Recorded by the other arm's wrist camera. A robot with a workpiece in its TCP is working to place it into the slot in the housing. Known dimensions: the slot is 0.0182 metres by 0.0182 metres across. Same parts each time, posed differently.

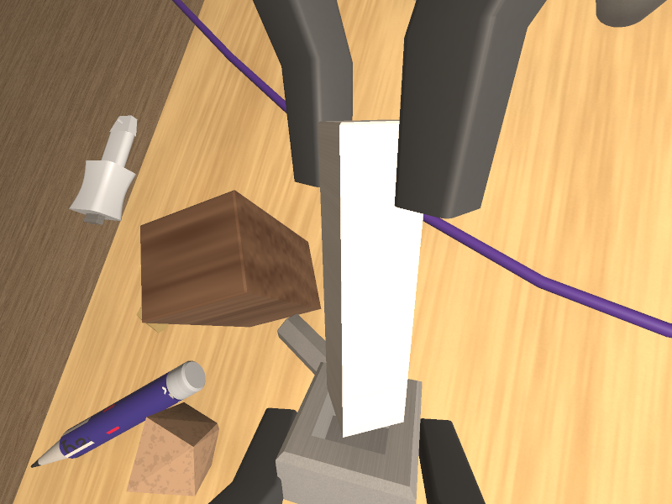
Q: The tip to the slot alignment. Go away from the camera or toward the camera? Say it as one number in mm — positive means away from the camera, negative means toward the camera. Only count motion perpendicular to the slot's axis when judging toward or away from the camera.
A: 3.5

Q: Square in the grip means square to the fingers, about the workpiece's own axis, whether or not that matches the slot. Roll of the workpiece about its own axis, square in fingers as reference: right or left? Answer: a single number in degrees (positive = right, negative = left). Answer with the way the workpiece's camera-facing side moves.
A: -24

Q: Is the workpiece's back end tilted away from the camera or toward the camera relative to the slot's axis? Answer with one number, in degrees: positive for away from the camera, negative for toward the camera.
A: 0

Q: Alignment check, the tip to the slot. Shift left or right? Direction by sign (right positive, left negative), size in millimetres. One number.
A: -1.9
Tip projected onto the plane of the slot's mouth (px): x=362, y=426
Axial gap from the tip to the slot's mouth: 7.4 mm

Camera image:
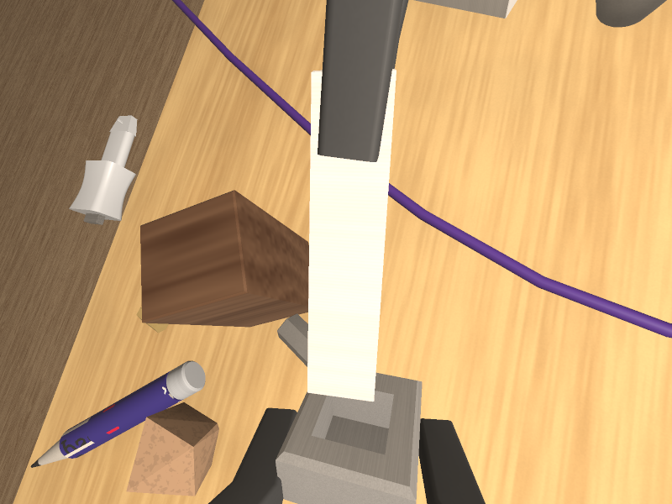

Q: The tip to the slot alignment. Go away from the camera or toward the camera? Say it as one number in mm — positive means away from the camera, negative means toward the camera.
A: 3.1

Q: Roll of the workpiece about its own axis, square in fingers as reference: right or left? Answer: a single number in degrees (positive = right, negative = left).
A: 0

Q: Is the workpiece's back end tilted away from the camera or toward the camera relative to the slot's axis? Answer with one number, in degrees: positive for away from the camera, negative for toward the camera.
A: 10

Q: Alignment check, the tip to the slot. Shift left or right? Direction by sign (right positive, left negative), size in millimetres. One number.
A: 2.7
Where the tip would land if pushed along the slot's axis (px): x=344, y=423
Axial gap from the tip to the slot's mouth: 15.2 mm

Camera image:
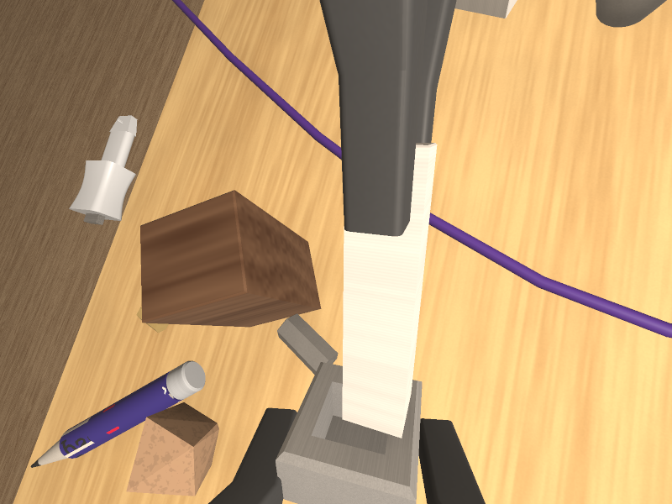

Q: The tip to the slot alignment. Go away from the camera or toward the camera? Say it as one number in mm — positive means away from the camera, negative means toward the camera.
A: 0.1

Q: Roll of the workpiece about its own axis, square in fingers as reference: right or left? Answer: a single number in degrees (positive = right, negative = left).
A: 0

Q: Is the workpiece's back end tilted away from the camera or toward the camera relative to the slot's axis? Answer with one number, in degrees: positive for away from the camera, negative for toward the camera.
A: 3

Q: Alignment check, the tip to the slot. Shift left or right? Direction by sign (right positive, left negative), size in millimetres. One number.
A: -5.9
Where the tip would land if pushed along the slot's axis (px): x=377, y=416
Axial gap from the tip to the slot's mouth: 3.3 mm
